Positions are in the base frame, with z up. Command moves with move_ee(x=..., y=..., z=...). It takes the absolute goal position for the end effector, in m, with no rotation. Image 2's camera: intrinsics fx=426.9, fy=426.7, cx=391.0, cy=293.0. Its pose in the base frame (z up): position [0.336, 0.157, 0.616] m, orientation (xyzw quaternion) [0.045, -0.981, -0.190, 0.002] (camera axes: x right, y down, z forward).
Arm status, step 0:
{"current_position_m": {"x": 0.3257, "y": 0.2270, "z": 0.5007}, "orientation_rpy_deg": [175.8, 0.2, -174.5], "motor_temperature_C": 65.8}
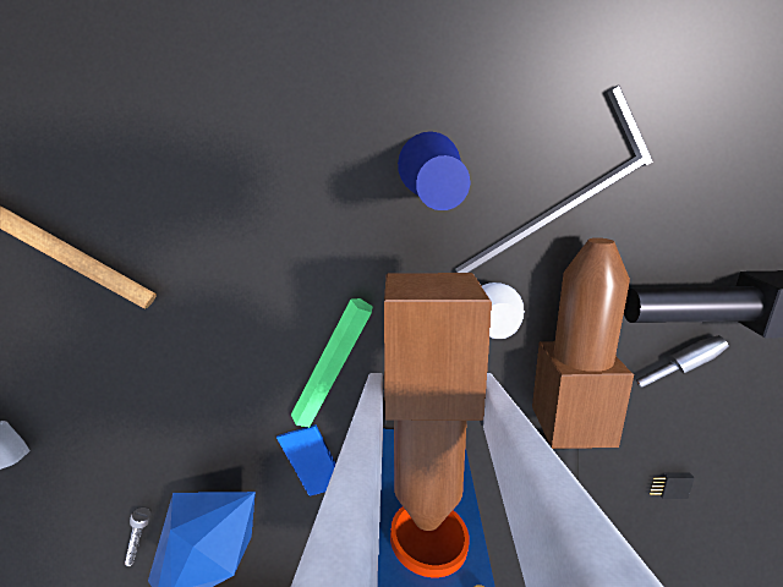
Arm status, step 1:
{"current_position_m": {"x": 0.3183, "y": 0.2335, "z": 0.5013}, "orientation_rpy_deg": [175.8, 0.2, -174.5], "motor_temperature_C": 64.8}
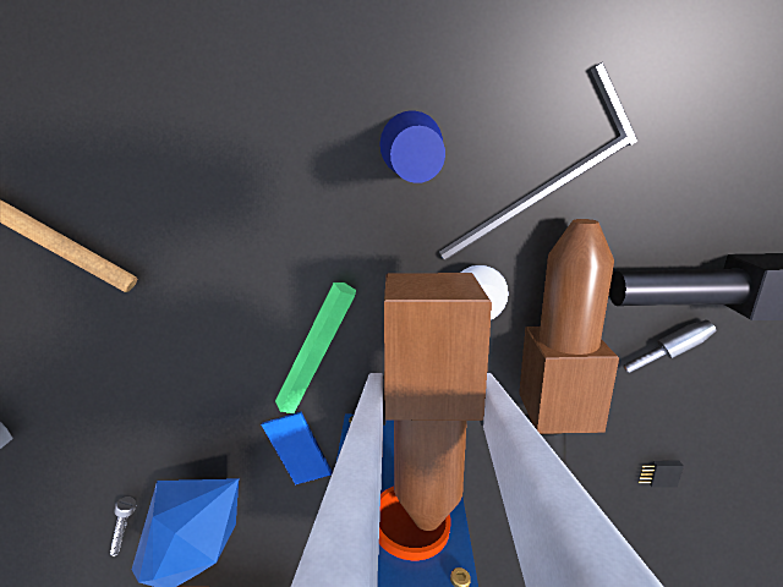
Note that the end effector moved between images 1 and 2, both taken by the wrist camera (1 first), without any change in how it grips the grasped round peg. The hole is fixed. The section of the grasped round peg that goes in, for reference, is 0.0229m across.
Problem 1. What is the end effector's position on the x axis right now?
0.3183 m
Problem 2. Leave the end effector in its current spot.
move_ee(x=0.3183, y=0.2335, z=0.5013)
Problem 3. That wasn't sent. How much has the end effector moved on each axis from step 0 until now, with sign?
{"x": -0.0074, "y": 0.0065, "z": 0.0006}
